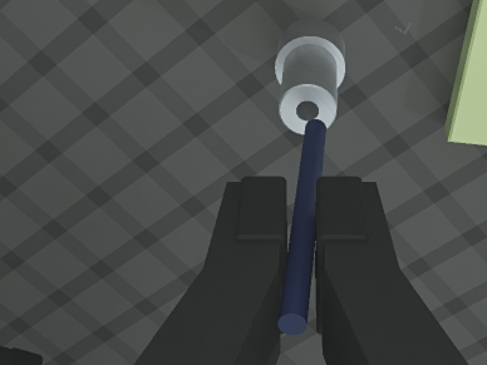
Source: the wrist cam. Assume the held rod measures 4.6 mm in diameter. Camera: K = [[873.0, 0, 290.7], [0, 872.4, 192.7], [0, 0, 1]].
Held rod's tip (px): (315, 128)
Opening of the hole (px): (307, 110)
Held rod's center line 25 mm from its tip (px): (307, 193)
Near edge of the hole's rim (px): (307, 100)
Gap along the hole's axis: 6.4 mm
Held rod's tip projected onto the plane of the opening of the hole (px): (316, 113)
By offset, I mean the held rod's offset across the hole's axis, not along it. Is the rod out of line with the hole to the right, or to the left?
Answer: right
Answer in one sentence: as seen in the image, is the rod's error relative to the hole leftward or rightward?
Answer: Its error is rightward.
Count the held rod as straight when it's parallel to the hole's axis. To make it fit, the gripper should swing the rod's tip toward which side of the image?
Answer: Left
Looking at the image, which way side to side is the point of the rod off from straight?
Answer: Right
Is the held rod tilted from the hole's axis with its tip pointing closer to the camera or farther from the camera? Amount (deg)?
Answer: 0°
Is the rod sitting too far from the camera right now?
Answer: Yes
